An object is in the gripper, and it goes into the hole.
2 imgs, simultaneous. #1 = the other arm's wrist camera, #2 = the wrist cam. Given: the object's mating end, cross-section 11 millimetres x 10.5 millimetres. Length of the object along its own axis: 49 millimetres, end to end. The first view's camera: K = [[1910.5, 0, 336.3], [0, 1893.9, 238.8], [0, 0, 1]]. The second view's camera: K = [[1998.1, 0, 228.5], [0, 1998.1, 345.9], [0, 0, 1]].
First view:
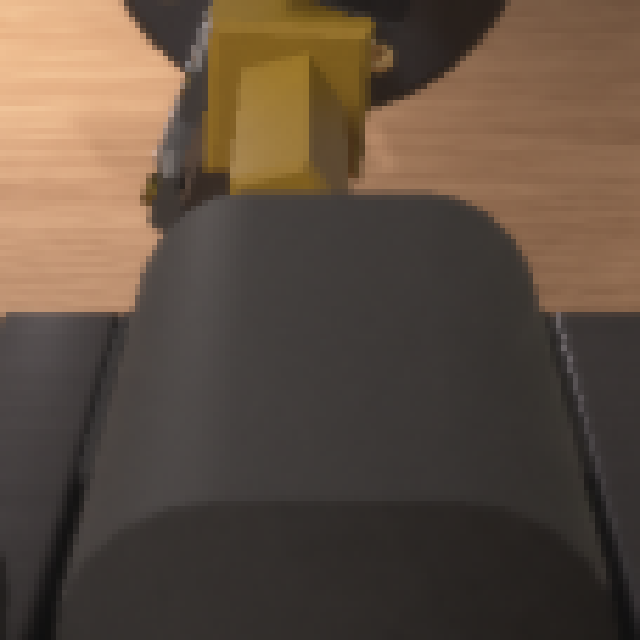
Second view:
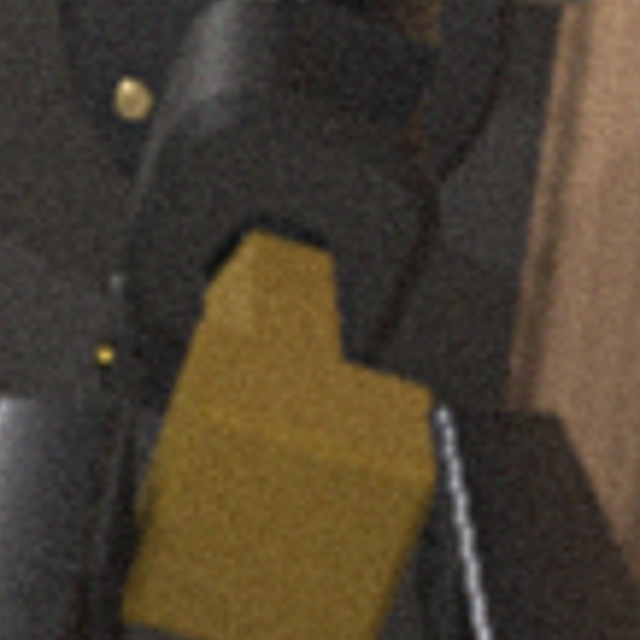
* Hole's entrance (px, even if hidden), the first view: (361, 358)
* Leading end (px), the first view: (283, 220)
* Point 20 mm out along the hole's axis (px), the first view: (358, 255)
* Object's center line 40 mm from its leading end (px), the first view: (287, 85)
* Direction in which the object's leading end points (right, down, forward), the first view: [0.02, 0.36, -0.93]
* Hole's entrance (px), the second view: (270, 270)
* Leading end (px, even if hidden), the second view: (274, 290)
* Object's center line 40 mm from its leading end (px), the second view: (277, 493)
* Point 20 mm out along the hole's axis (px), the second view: (268, 347)
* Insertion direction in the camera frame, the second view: [0.03, -0.37, 0.93]
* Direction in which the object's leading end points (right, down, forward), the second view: [0.02, -0.36, 0.93]
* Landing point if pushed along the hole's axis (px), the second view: (276, 206)
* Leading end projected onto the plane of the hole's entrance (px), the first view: (275, 335)
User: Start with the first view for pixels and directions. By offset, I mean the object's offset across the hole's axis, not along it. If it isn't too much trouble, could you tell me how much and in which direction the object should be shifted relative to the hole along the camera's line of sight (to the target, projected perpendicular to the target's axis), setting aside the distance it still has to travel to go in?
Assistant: 2 mm away from the camera
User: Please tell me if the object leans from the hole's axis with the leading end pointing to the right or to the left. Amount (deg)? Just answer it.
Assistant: Right, 1°
